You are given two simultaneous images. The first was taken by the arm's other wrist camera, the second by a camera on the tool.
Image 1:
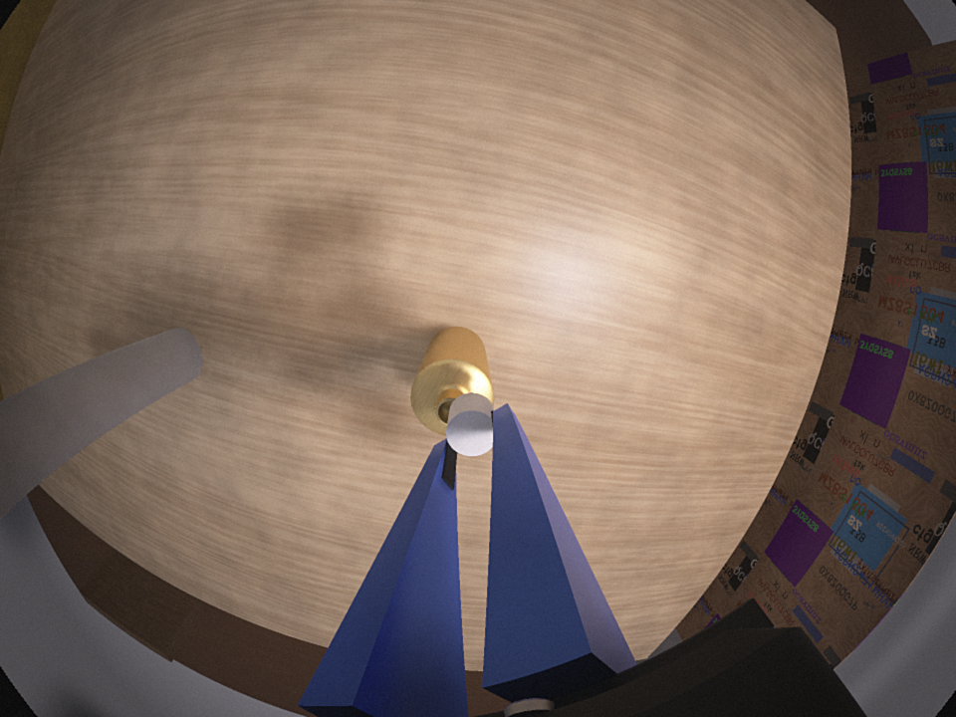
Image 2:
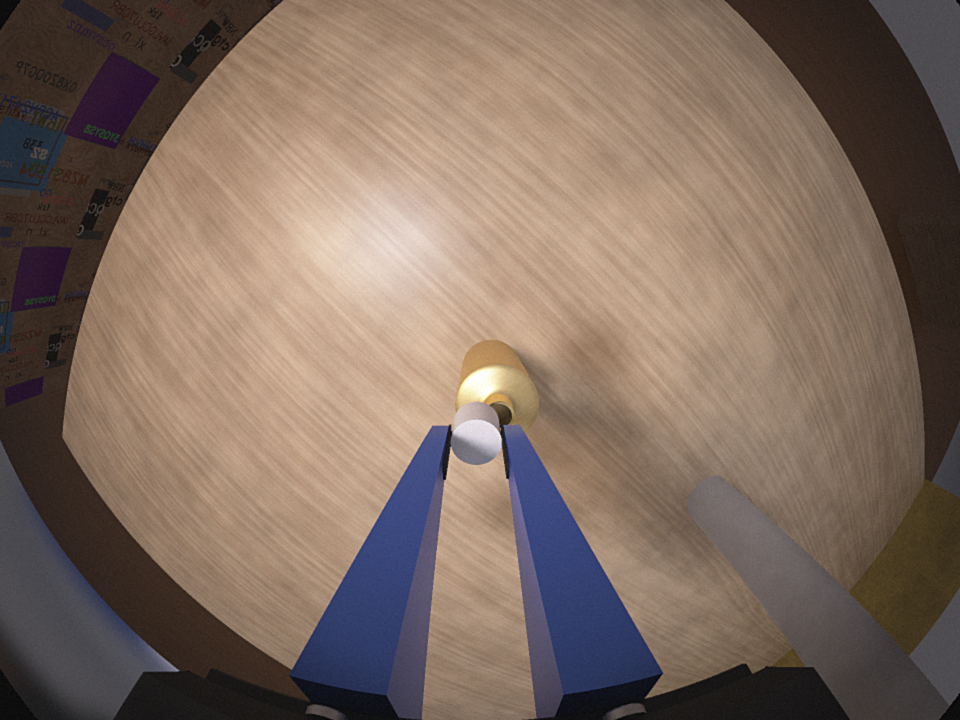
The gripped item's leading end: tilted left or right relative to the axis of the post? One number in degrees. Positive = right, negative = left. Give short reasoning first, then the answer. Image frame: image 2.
Leading end at (476,422)
20 mm back along its center line: (476,442)
If it were straight, that would be at (476,441)
The difference has a component of 0.2 px left
At about 2.59 px/mm, that's 0.2 / 2.59 = 0.1 mm
Its rear end leans asin(0.1 / 20) = 0° that way
Answer: 0
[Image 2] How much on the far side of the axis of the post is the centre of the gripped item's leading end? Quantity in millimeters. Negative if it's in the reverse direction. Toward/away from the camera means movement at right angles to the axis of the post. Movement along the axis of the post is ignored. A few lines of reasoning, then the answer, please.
Image 2: leading end at (476,422), post at (499,416)
Image 1: leading end at (471,413), post at (450,412)
Let g be the gap along the axis, d the offset away from image 2's camera, and s the offset to the right in image 2
s ≈ -10.5 mm
In image 2 it looks 1.0 mm out along the axis: 0.35 g + 0.93 d + 0.08 s = 1.0
In image 1 it looks -0.6 mm out along the axis: 0.42 g - 0.67 d + 0.62 s = -0.6
Solving: g = 10.8 mm, d = -2.1 mm
Answer: -2.1
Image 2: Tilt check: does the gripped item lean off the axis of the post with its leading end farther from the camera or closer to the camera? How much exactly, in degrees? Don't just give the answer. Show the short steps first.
Leading end at (476,422)
20 mm back along its center line: (476,442)
If it were straight, that would be at (476,441)
The difference has a component of 1.5 px farther from the camera
At about 2.34 px/mm, that's 1.5 / 2.34 = 0.6 mm
Its rear end leans asin(0.6 / 20) = 2° that way, so its leading end points closer to the camera
Answer: 2° closer
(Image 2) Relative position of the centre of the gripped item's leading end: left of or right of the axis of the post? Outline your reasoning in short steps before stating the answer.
Leading end at (476,422), post at (499,416)
Gap along the axis ≈ 10.9 mm
Pushed straight on, it lands at (476,413)
Its miss has a component of 22.6 px left
Scale that way ≈ 2.14 px/mm
Offset = 22.6 / 2.14 = 10.6 mm
Answer: Left
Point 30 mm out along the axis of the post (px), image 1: (448,444)
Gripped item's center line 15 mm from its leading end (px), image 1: (471,428)
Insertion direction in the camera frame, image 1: [-0.05, -0.25, 0.97]
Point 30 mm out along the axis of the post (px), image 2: (503,442)
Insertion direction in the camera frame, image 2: [-0.03, -0.17, 0.99]
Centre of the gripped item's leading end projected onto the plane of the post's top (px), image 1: (471,403)
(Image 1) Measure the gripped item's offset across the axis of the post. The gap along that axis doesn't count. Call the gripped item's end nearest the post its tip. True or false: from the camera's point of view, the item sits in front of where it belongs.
True
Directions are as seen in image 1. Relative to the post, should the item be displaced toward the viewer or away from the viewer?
Away from the viewer
